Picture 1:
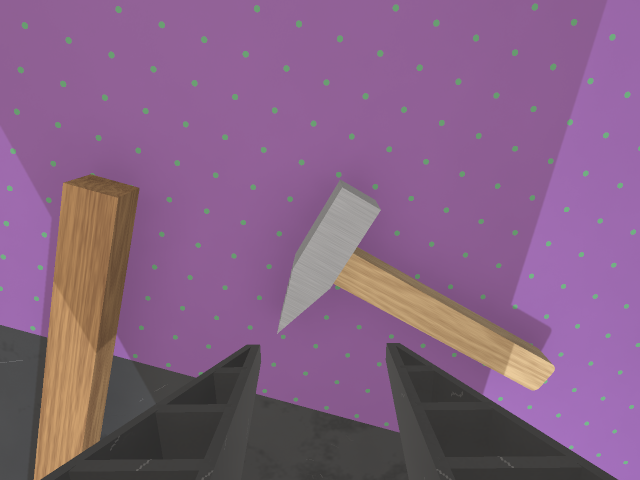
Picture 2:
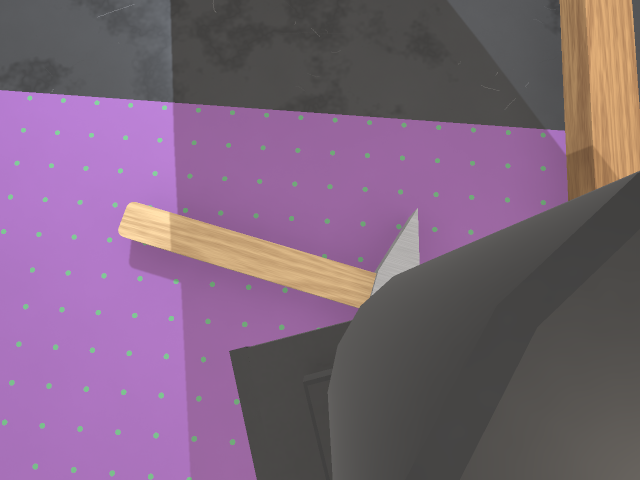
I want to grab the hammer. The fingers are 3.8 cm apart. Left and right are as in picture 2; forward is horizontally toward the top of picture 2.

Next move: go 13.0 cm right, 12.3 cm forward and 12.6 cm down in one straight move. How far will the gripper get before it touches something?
About 18.6 cm
